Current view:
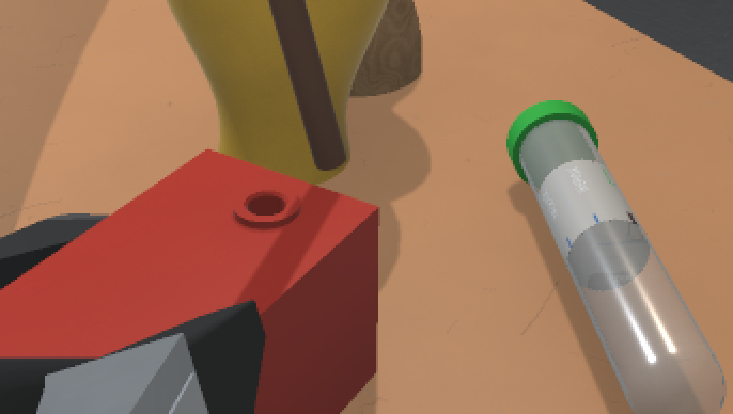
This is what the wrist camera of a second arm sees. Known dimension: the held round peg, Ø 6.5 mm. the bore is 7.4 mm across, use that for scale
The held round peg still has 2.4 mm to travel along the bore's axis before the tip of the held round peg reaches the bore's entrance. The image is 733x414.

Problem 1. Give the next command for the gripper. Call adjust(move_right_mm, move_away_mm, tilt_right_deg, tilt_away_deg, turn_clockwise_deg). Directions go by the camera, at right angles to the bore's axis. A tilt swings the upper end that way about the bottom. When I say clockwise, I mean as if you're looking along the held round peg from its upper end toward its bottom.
adjust(-12.5, -11.0, 12, 6, 0)
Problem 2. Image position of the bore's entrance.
(266, 203)
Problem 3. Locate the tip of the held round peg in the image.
(330, 160)
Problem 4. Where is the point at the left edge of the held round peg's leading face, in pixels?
(314, 163)
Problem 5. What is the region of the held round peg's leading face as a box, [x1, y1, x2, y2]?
[314, 149, 346, 170]
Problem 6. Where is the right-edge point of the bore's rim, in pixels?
(286, 202)
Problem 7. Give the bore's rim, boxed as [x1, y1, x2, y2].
[247, 192, 286, 213]
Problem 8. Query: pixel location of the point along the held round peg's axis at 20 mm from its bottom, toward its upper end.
(307, 78)
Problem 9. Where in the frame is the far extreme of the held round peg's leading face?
(329, 150)
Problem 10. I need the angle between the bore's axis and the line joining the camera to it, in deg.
56.9
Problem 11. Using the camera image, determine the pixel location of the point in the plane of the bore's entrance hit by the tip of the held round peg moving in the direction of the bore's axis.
(330, 170)
